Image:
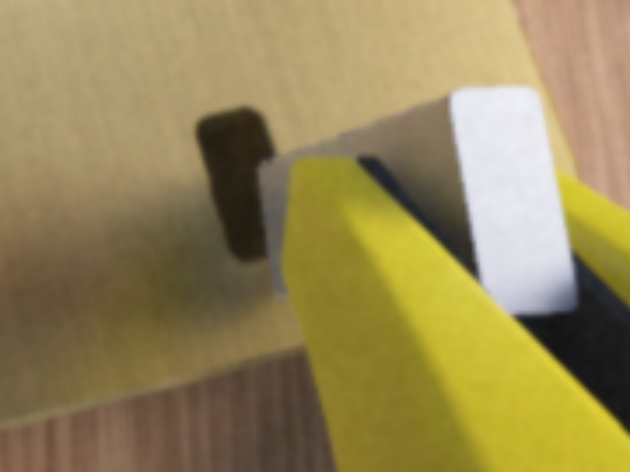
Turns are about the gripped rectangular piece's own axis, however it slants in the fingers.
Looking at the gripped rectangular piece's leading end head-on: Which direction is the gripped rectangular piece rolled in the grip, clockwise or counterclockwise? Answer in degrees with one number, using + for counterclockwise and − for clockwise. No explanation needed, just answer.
-3
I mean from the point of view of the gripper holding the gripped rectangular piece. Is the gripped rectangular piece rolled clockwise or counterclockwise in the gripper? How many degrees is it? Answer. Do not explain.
3° counterclockwise
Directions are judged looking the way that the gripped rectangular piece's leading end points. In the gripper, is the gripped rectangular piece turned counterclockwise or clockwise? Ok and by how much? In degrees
3° counterclockwise
